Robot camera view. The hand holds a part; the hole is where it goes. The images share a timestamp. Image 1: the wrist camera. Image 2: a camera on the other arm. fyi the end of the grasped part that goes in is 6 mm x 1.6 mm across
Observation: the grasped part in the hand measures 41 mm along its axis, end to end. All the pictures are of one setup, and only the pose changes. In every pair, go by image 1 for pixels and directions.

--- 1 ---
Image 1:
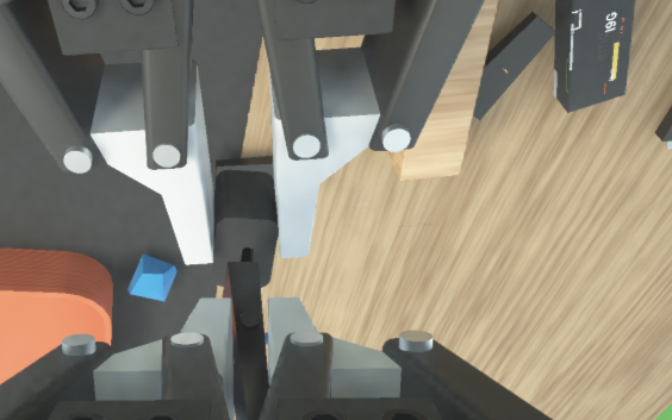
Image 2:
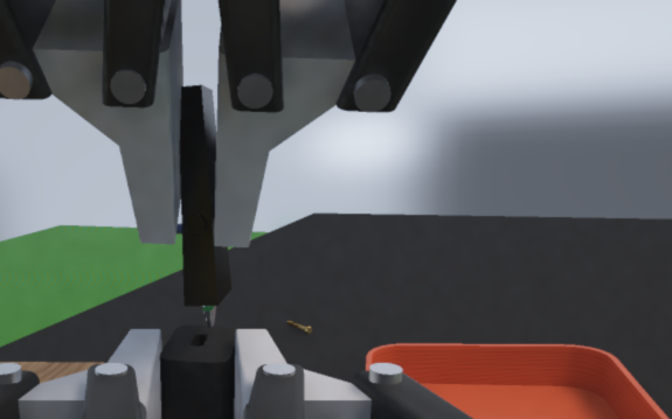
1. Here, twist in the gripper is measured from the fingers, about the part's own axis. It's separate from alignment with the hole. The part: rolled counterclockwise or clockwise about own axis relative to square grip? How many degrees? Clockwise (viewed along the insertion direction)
8° clockwise
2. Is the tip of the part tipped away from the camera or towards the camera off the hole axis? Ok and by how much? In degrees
5° towards
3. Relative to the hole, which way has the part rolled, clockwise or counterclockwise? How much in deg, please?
1° clockwise
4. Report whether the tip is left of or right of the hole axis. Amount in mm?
2 mm left
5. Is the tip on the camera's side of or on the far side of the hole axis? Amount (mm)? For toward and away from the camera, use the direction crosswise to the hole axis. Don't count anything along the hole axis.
1 mm to the camera's side
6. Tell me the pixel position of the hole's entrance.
(246, 260)

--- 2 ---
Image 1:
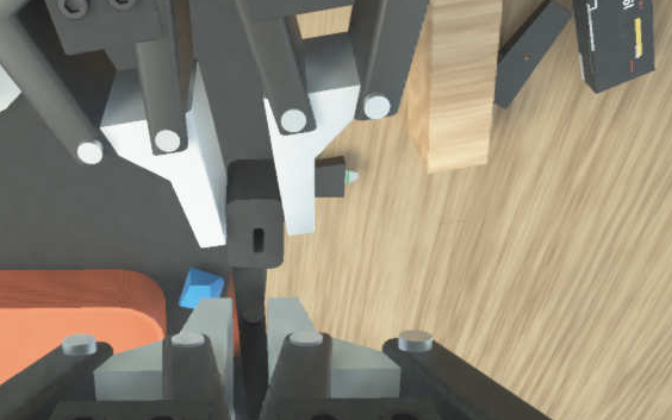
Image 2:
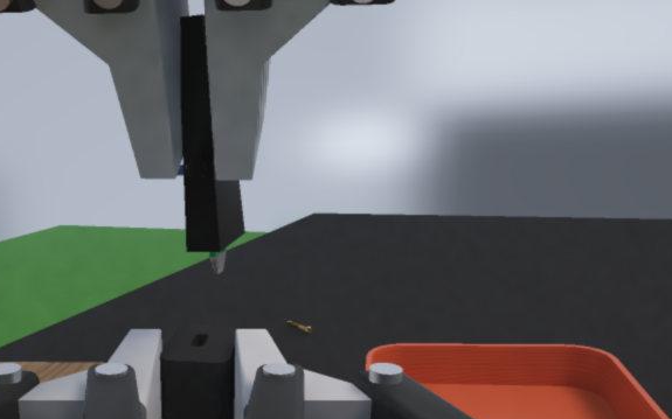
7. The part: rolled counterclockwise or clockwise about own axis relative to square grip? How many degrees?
9° clockwise
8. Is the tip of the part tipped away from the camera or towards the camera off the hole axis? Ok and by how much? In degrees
0°
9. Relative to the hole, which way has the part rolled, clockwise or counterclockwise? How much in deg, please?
9° clockwise
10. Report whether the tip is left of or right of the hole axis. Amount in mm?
4 mm left
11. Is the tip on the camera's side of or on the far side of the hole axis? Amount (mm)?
0 mm
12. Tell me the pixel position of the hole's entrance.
(258, 241)

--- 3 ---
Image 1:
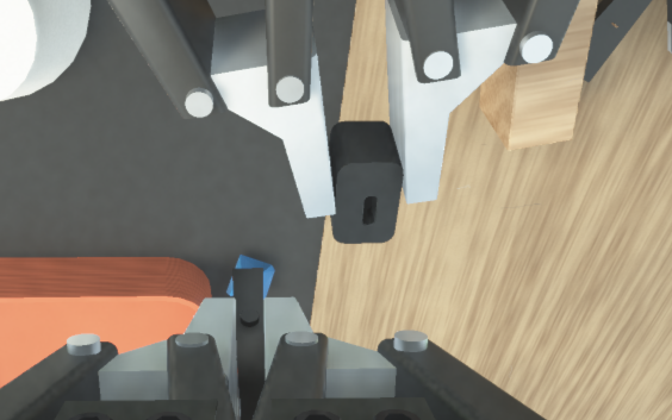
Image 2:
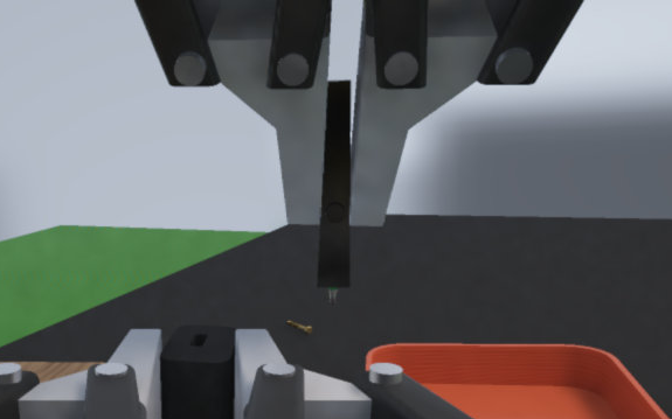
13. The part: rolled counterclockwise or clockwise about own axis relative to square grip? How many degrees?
0°
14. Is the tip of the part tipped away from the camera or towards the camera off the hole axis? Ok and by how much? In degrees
1° away
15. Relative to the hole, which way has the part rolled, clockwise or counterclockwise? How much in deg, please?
0°
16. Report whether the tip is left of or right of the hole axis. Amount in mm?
26 mm left
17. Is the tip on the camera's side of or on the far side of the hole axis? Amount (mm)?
11 mm to the far side
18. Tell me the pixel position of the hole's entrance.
(369, 211)

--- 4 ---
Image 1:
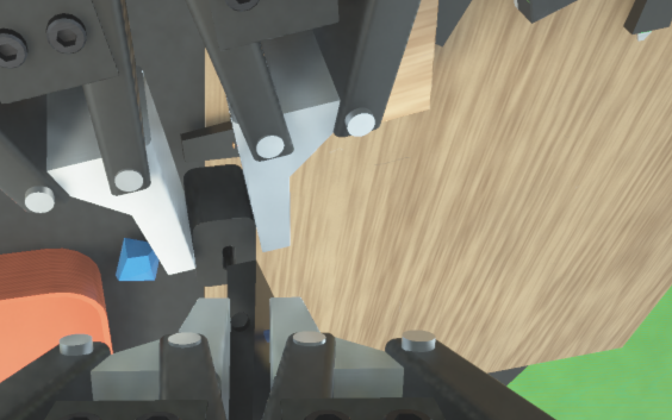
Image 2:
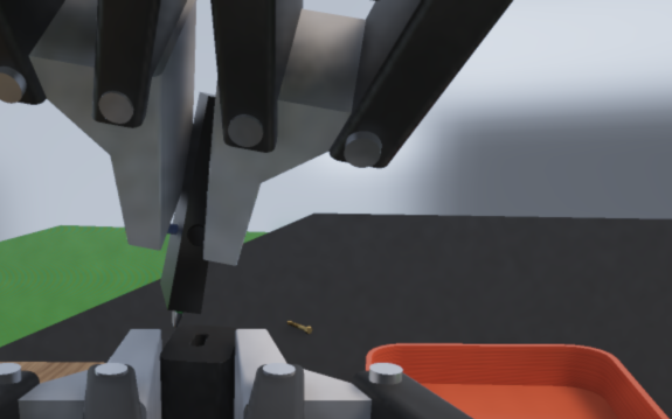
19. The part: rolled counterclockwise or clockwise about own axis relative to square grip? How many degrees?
17° counterclockwise
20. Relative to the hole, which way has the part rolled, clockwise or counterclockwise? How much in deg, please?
18° counterclockwise
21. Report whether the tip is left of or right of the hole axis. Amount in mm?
5 mm right
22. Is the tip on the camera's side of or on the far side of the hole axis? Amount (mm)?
2 mm to the far side
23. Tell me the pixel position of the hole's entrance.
(229, 258)

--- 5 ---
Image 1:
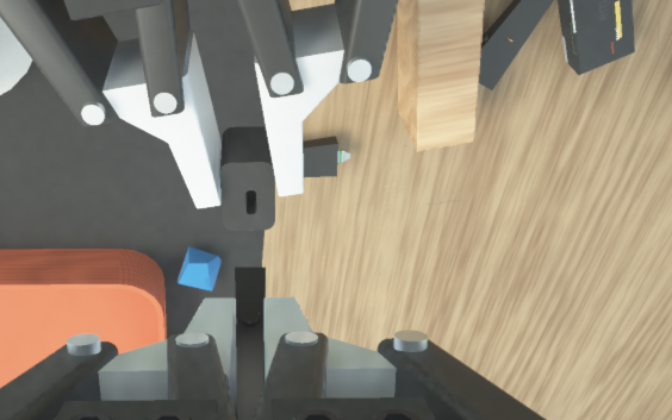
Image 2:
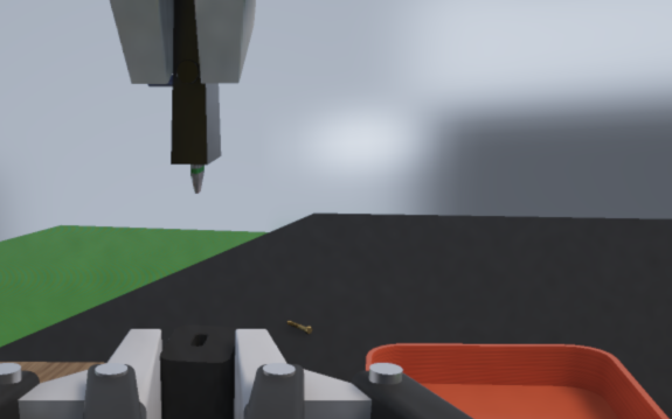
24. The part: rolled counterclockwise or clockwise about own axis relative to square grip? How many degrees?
0°
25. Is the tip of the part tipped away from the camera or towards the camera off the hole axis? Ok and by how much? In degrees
0°
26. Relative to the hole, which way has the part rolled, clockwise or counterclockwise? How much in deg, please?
0°
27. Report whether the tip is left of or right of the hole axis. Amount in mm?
0 mm
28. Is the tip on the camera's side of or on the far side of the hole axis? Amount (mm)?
0 mm
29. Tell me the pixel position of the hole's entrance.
(251, 203)

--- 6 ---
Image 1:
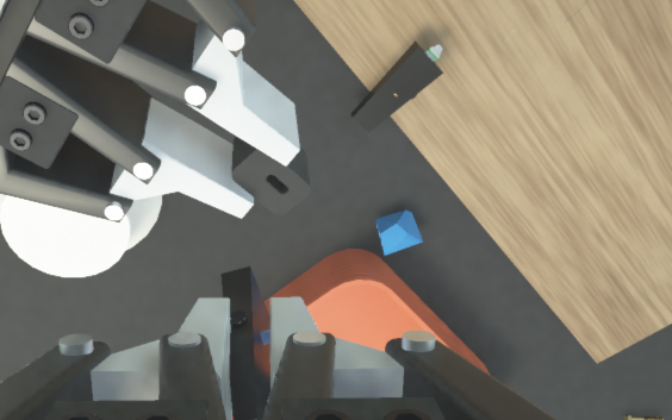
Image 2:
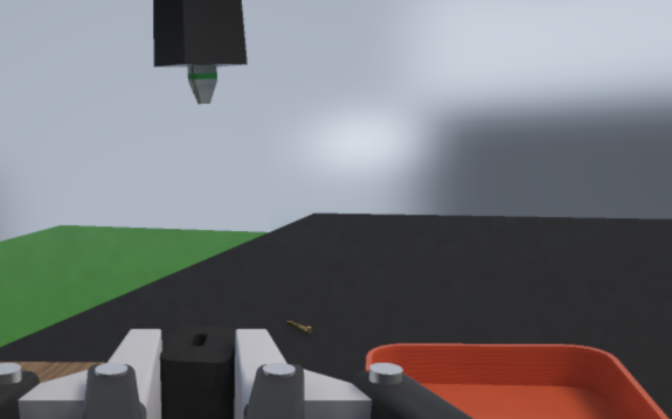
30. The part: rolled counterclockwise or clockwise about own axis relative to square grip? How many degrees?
16° counterclockwise
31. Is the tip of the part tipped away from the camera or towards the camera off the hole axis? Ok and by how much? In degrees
2° away
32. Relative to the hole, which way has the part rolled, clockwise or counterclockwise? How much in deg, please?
29° clockwise
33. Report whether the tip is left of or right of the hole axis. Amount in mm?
7 mm left
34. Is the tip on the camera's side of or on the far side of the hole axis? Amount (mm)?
4 mm to the camera's side
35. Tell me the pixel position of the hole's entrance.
(277, 184)
